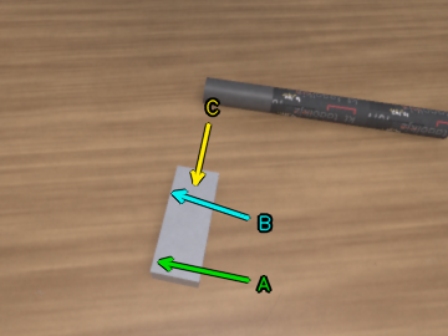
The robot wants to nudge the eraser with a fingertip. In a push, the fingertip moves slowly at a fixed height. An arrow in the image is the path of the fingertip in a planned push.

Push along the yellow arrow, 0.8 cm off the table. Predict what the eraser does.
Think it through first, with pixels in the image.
The push goes from (208, 124) to (195, 182).
In the image, it goes mostly down.
The center of mass is at (187, 223).
The push's line passes through the center of mass.
Pushing down, through the center of mass, slides it with almost no turn.
Answer: It slides along with almost no turn.
